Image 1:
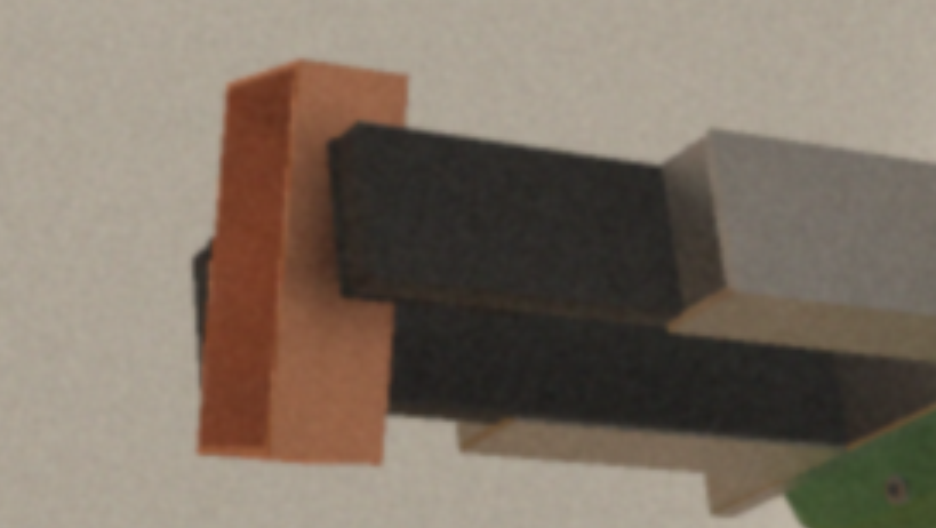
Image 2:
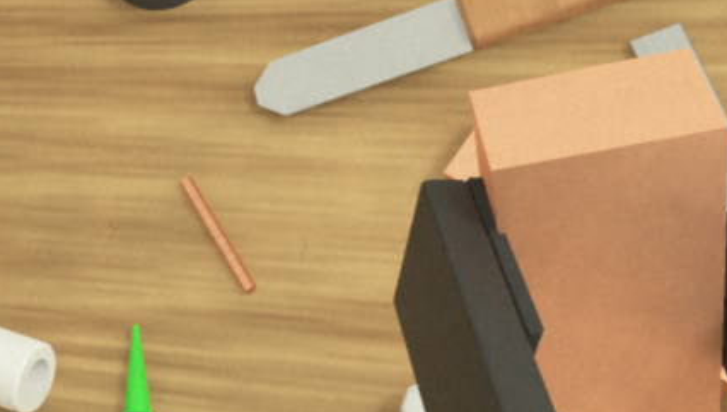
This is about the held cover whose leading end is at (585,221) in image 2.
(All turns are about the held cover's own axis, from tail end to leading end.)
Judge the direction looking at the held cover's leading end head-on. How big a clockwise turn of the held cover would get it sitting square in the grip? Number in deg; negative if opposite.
-18

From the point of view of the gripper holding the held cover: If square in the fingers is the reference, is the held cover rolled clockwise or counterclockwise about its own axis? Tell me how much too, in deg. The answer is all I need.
counterclockwise, 18°
